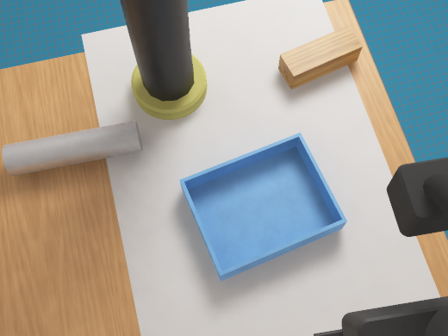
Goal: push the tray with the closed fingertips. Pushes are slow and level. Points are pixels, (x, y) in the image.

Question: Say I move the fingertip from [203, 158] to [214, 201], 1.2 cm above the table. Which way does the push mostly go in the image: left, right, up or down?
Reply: down

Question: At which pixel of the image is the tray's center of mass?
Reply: [261, 206]

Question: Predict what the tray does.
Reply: It slides, and turns counterclockwise by about 20° (seen from above).
